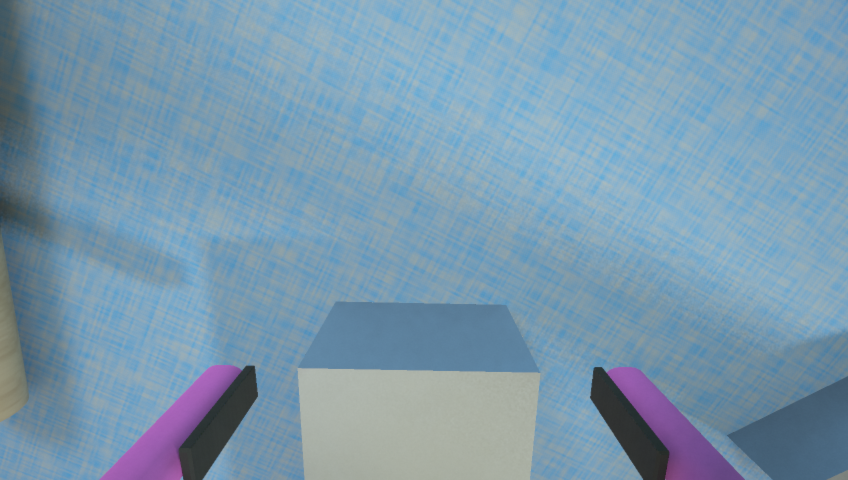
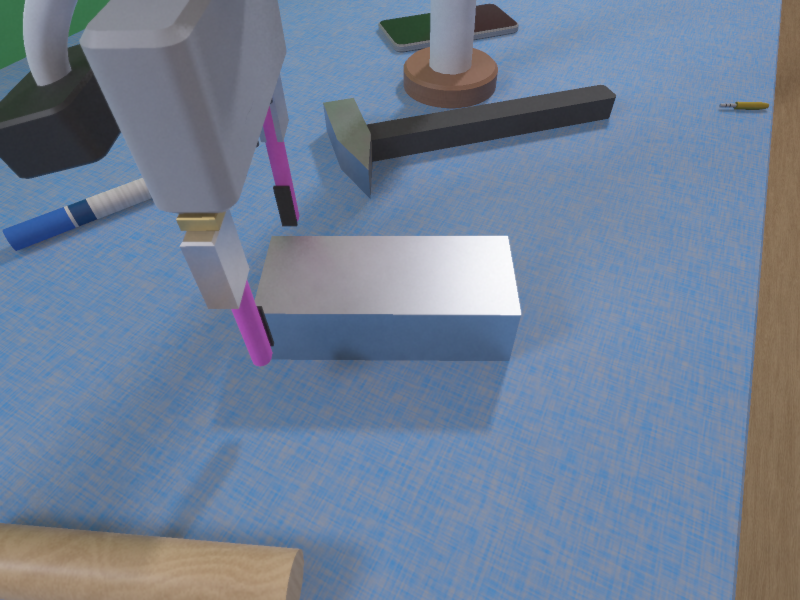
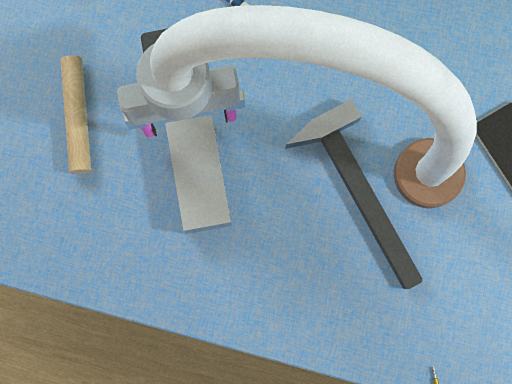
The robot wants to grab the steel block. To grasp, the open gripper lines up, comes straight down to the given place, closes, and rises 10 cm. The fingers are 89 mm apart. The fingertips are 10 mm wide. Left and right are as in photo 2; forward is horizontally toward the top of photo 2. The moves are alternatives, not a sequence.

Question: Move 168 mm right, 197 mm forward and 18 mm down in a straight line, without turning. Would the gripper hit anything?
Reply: Yes.

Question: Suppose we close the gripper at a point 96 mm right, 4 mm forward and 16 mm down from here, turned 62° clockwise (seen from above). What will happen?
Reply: A finger hits the steel block on the way in.
